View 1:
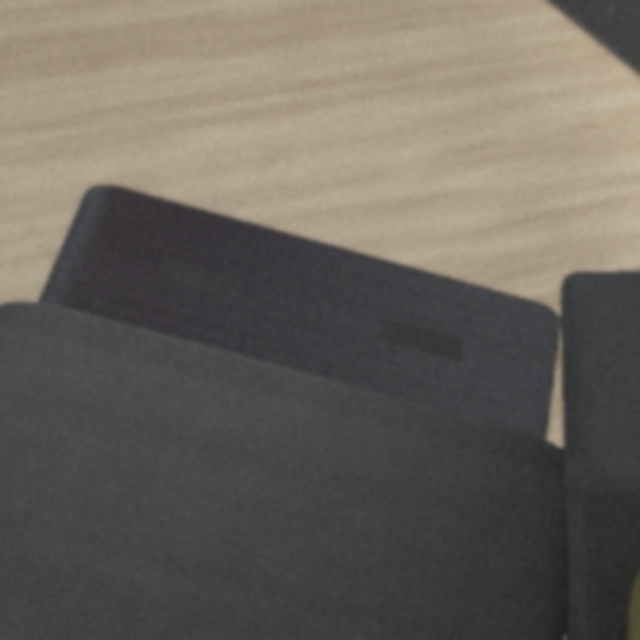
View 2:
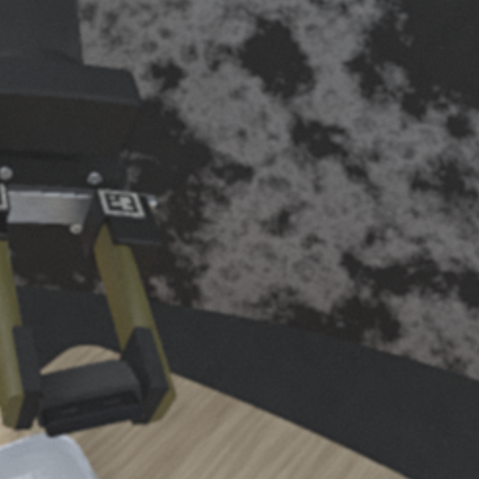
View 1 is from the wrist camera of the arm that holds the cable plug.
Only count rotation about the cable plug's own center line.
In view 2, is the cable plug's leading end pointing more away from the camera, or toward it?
Toward

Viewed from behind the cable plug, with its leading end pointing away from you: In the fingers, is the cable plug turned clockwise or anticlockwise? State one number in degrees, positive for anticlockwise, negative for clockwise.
-16
